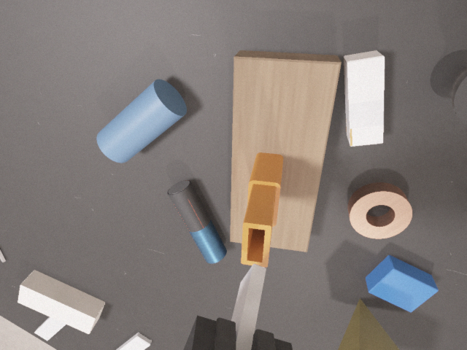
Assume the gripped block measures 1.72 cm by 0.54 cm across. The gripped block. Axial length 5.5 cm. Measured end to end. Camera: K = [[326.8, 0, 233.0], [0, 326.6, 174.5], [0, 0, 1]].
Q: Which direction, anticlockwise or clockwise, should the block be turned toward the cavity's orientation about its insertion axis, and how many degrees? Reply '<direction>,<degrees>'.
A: anticlockwise,18.1
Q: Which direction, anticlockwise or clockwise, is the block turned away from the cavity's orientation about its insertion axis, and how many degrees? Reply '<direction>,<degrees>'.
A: clockwise,18.1
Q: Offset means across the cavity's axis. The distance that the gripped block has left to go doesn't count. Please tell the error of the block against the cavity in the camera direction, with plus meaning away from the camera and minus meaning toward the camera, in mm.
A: +5.6 mm
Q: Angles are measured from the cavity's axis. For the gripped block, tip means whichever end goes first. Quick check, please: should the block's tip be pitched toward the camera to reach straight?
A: No
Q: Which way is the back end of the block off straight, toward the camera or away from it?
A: Away from the camera, by 12.8°.
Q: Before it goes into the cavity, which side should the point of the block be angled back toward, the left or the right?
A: It should be angled back toward the left.
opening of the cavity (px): x=255, y=245
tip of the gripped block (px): x=253, y=274
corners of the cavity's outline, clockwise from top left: x=248, y=227, x=265, y=230, x=262, y=262, x=246, y=260
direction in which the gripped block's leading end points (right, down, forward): [0.23, -0.66, 0.72]
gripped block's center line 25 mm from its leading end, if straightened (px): x=244, y=327
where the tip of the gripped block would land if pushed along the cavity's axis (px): x=256, y=255
